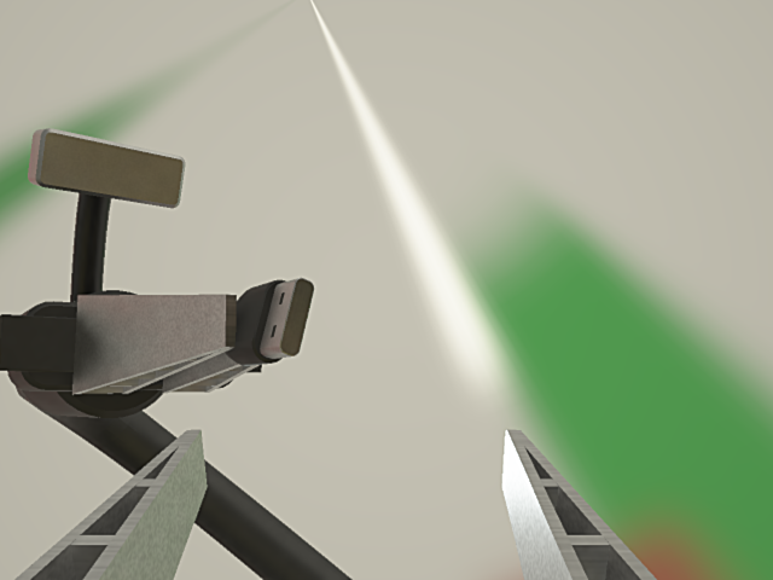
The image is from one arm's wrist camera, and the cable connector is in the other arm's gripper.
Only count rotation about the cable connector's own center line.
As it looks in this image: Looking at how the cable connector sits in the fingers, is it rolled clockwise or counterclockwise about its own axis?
clockwise
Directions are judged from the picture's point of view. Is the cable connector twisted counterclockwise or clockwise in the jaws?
clockwise
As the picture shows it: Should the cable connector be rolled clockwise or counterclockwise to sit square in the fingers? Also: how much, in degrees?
15° counterclockwise
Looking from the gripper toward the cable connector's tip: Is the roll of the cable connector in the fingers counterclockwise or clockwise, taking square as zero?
counterclockwise
